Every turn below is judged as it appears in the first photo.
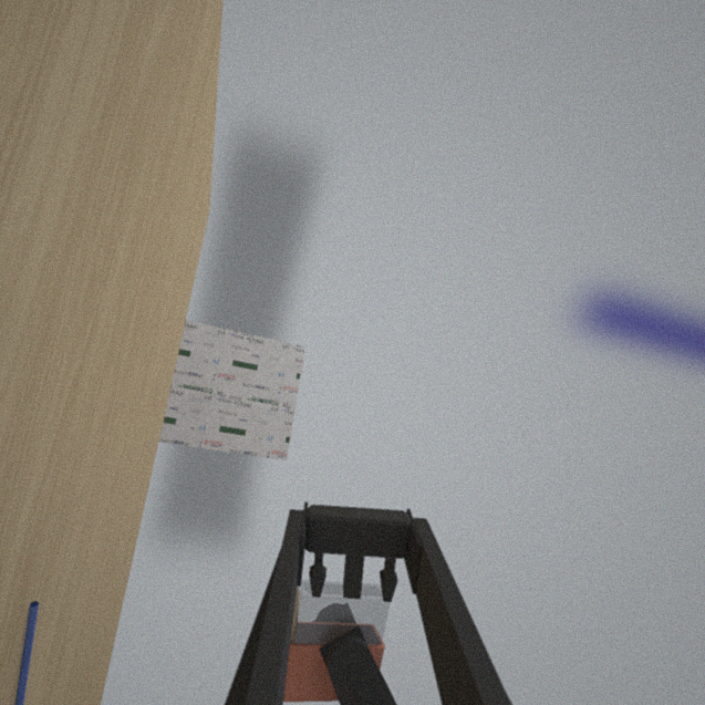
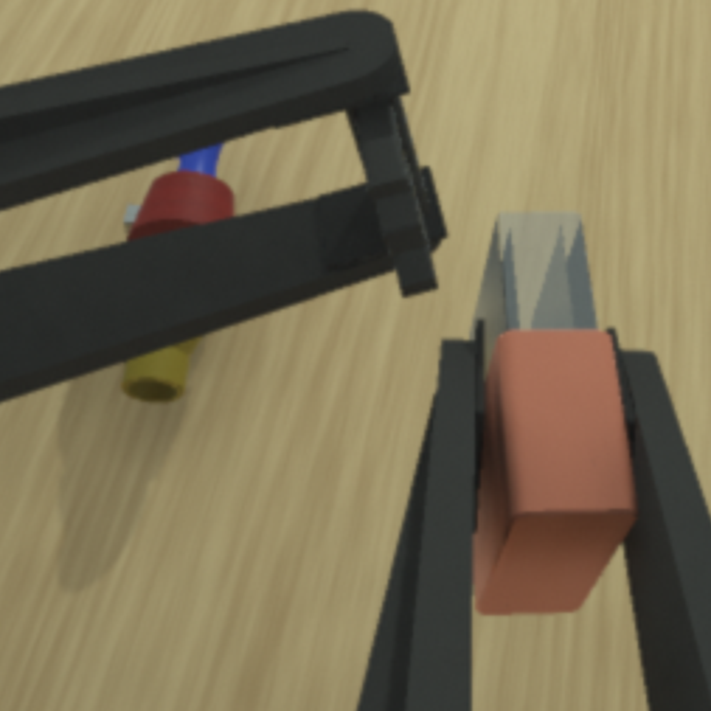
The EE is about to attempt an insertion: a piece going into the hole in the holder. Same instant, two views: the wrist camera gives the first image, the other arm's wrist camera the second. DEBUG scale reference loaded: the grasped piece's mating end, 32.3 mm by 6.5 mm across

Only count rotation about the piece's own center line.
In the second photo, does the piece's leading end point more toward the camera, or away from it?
Toward
